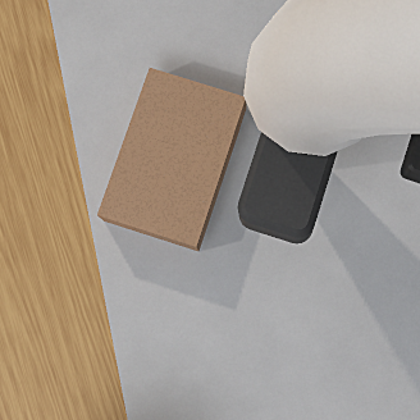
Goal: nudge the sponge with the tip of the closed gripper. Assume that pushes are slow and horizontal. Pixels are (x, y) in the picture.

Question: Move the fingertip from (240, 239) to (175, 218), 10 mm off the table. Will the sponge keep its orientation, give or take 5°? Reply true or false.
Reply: false
